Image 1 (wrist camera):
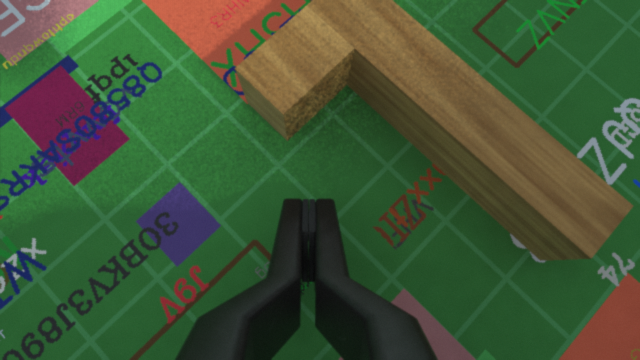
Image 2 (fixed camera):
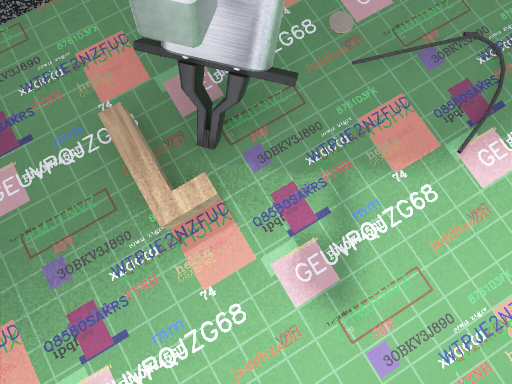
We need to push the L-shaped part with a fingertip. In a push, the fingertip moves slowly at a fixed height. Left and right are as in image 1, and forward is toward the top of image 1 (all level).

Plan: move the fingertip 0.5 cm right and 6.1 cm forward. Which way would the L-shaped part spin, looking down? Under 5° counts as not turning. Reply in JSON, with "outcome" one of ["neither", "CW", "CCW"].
{"outcome": "CW"}

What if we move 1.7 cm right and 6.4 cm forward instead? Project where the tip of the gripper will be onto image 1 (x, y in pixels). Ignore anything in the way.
(363, 27)

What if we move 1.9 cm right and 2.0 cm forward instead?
(371, 159)

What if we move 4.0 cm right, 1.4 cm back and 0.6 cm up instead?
(456, 272)
